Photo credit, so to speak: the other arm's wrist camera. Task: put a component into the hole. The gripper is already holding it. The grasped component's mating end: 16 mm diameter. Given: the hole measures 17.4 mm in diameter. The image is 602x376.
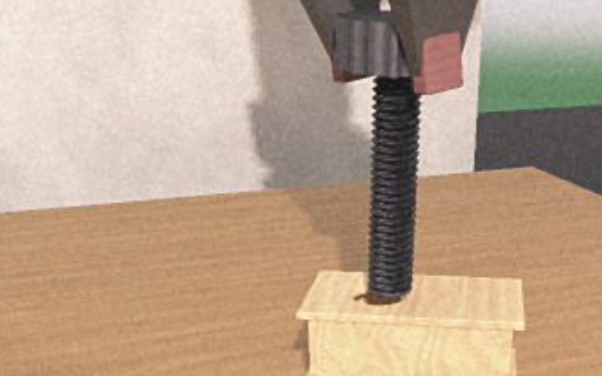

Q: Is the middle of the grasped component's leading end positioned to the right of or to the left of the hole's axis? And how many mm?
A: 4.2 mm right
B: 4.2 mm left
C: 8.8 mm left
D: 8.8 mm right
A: A
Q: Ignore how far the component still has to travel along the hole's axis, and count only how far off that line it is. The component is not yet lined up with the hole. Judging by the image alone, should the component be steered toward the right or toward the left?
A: Toward the left
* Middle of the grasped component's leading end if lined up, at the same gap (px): [377, 287]
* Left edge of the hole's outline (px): [353, 294]
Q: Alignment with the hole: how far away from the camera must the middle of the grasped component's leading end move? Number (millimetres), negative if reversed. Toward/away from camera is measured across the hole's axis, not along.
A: 0.9
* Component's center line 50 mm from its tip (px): [395, 142]
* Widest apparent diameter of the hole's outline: 49 px
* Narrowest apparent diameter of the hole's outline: 18 px
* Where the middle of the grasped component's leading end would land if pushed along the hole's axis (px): [389, 295]
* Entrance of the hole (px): [377, 294]
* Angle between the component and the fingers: 8 degrees
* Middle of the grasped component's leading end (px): [389, 288]
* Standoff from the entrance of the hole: 2.4 mm
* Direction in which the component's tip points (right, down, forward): [-0.02, 0.86, 0.50]
